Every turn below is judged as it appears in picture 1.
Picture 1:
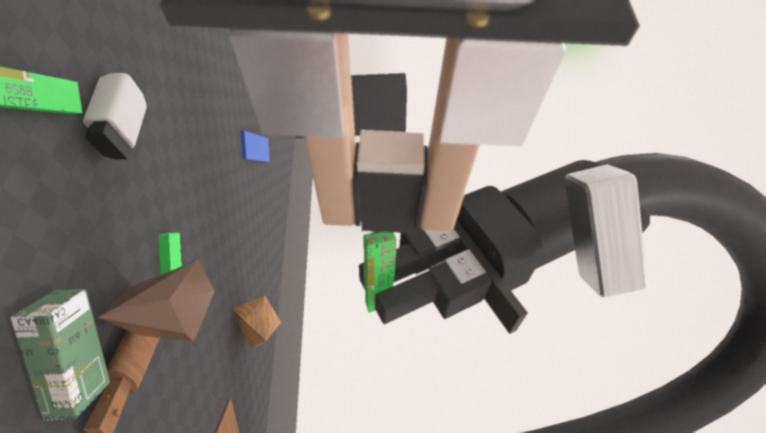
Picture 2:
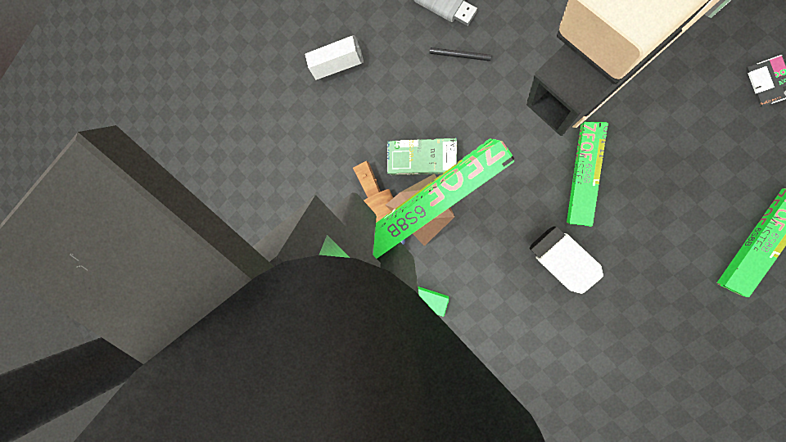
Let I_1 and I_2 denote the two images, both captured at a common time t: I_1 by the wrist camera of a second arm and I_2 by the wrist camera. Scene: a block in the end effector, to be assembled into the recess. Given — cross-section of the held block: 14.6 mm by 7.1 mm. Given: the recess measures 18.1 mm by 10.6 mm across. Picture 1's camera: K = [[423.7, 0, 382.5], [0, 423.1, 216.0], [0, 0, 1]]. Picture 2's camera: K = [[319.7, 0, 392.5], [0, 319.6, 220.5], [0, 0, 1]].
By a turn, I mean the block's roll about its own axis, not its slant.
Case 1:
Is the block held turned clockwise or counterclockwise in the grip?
Clockwise

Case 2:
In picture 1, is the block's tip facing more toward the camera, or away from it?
Toward

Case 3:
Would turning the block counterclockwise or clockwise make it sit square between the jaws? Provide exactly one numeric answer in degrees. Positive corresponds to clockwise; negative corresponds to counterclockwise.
-9
